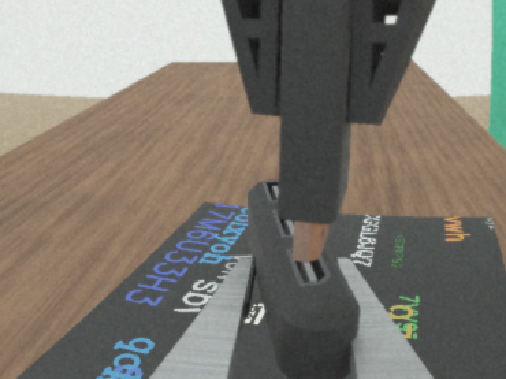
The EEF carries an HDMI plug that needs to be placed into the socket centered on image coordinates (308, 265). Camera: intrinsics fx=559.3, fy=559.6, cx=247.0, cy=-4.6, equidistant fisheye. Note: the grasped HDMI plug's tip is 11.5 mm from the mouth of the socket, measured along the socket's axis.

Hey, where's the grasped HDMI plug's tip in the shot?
[312, 244]
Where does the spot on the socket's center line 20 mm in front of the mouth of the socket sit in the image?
[312, 178]
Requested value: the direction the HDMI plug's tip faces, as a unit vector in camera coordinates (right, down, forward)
[-0.01, 1.00, 0.06]
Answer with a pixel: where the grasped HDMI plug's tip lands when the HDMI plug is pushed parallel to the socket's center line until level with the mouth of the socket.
[309, 296]
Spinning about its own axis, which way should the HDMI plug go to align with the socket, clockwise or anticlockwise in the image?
It should go anticlockwise.
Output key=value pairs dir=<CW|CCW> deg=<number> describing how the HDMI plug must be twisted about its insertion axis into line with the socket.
dir=CCW deg=22
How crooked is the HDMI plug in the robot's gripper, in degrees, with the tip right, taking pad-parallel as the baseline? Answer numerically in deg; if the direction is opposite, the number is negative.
-1
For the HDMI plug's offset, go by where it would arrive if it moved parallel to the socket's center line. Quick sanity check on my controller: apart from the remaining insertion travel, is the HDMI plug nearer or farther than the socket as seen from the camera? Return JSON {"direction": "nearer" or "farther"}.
{"direction": "nearer"}
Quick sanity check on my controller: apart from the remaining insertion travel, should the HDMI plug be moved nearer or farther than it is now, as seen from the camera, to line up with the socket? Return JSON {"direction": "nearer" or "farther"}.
{"direction": "farther"}
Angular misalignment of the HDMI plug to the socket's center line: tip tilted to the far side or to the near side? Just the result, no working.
Far side
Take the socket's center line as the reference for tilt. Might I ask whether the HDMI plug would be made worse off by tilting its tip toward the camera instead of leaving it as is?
No
